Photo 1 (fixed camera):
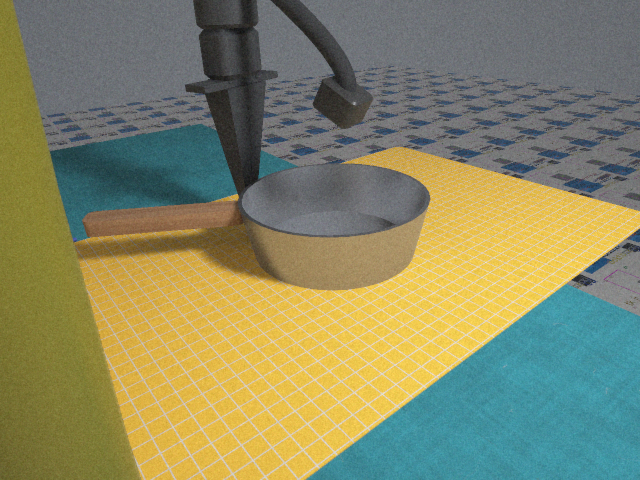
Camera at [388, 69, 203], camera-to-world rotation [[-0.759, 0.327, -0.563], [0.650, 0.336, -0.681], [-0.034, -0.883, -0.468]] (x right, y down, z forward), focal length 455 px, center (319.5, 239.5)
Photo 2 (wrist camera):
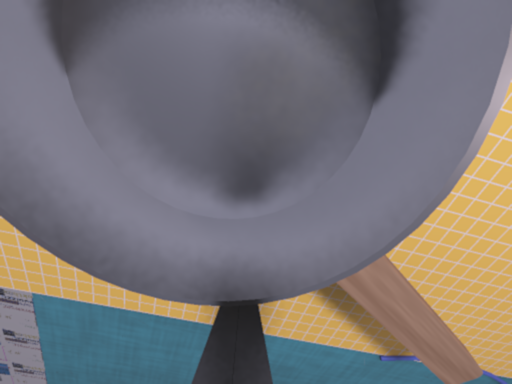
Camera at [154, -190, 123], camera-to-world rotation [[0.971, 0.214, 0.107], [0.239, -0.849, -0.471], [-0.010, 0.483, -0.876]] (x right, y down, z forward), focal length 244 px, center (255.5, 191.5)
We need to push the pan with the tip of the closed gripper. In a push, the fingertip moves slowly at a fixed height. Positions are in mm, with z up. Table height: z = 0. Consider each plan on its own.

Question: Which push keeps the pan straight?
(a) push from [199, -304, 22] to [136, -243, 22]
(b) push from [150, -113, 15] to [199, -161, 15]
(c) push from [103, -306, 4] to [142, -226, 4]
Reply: (c)
